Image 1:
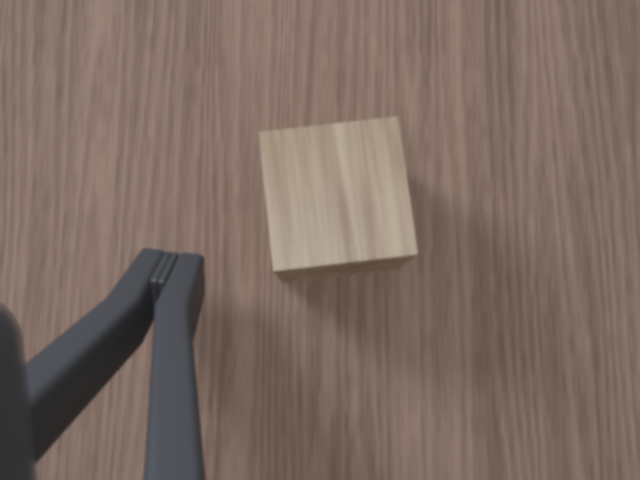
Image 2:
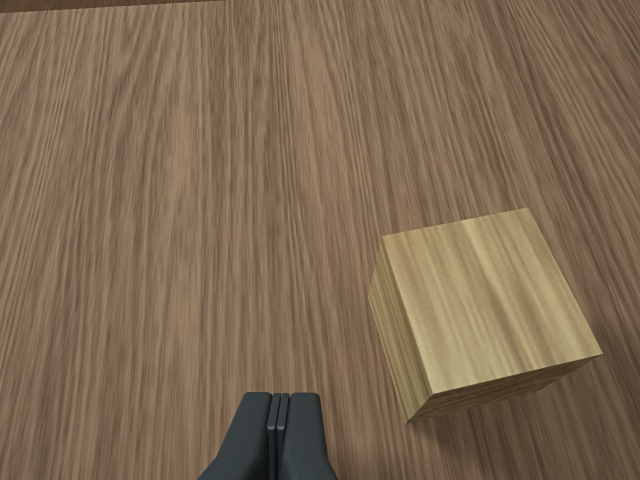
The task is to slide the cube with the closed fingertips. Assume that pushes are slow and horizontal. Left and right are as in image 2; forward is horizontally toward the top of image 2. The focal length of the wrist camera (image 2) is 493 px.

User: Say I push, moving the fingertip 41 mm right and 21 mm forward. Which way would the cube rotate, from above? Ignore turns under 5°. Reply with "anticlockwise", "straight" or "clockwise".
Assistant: straight

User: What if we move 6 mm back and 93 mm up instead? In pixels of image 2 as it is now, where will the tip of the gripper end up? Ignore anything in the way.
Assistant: (209, 316)

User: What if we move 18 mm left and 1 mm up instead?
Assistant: (210, 421)
